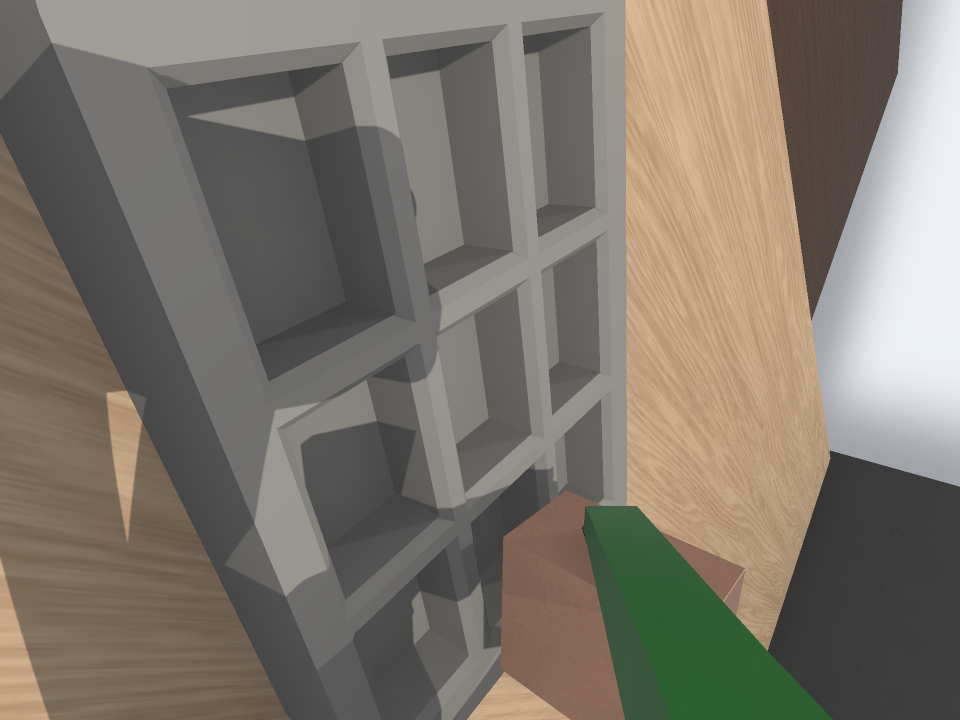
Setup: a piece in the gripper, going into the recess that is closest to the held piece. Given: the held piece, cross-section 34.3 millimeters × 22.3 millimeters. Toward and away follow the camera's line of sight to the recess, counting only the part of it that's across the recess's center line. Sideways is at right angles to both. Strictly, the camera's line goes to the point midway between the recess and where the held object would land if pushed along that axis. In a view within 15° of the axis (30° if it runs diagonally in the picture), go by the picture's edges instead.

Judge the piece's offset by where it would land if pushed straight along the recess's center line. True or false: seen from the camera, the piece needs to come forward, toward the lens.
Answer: False

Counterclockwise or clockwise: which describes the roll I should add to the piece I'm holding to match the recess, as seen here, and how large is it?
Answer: Counterclockwise, 11°.

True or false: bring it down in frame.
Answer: False
